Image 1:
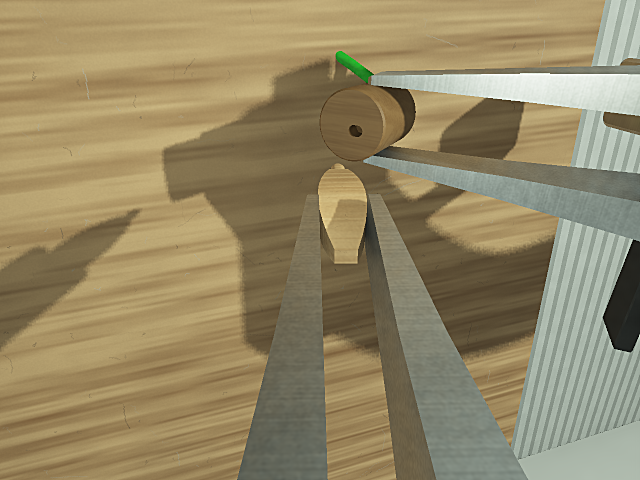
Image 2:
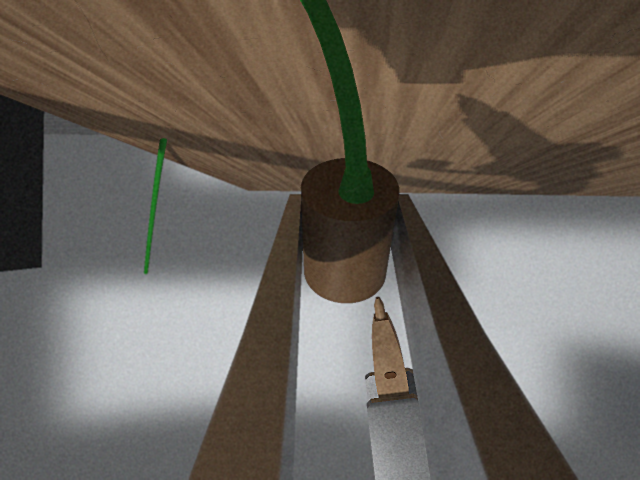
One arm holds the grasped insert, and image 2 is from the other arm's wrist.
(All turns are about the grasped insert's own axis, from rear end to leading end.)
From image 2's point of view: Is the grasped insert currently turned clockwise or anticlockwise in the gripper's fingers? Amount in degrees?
0 deg
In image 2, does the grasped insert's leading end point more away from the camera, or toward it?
Toward
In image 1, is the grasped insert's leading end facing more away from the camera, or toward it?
Away
